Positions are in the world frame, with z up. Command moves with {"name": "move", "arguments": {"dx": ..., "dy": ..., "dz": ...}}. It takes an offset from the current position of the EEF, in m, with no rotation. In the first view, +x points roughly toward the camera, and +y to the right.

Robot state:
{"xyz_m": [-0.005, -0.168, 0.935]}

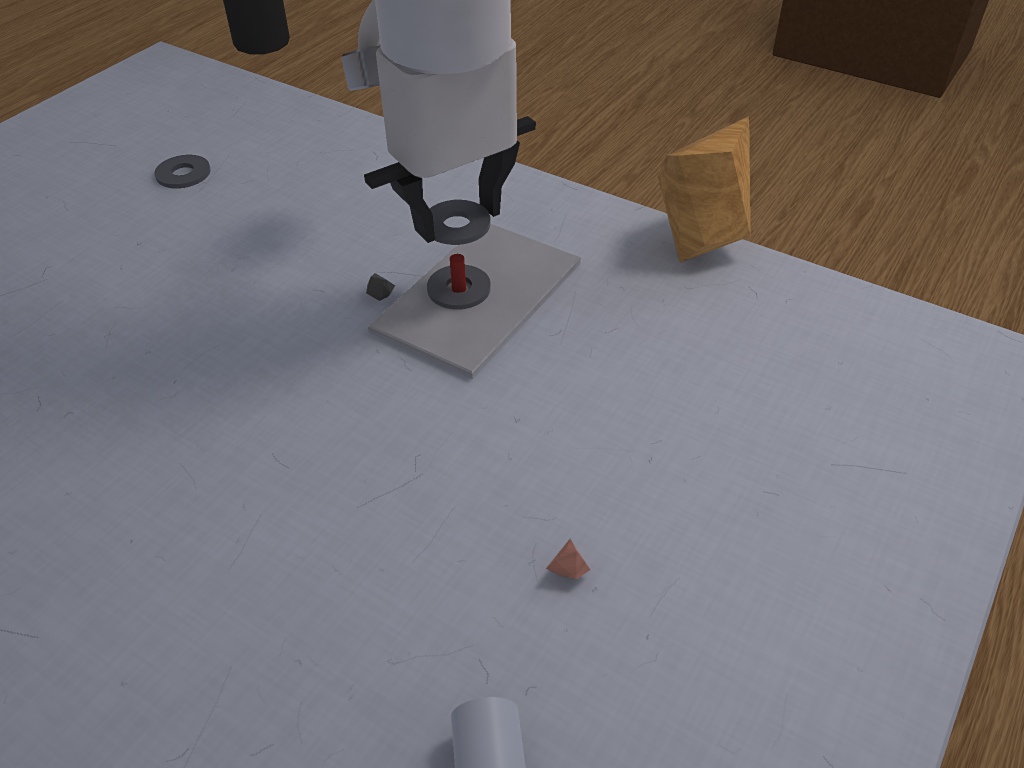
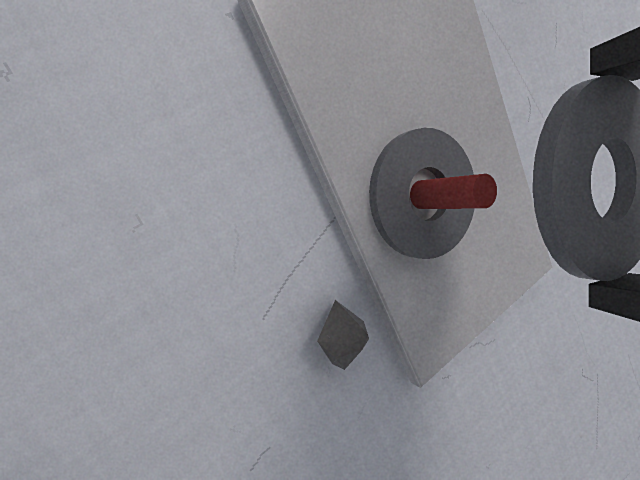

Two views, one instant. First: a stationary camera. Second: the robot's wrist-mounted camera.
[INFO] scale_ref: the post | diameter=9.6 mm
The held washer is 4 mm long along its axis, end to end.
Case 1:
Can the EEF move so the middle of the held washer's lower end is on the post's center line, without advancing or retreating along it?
{"name": "move", "arguments": {"dx": -0.001, "dy": -0.001, "dz": 0.000}}

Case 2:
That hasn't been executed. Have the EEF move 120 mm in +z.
{"name": "move", "arguments": {"dx": 0.000, "dy": 0.000, "dz": 0.120}}
